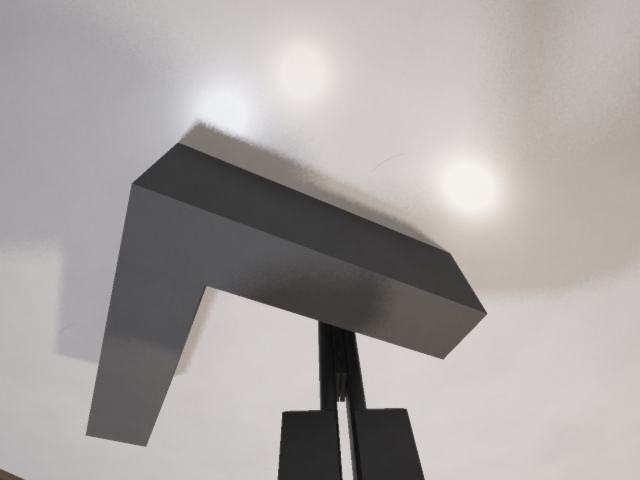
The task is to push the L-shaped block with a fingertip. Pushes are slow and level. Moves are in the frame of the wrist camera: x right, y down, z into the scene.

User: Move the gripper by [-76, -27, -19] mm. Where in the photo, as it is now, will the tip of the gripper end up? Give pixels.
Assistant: [121, 258]

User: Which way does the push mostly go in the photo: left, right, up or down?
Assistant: left

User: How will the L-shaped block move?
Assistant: It slides along with almost no turn.

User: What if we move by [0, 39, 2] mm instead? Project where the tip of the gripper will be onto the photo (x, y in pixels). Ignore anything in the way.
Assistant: [334, 415]

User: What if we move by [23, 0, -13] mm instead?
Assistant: [398, 330]

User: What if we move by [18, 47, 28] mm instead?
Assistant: [369, 403]

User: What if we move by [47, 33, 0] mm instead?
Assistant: [449, 402]
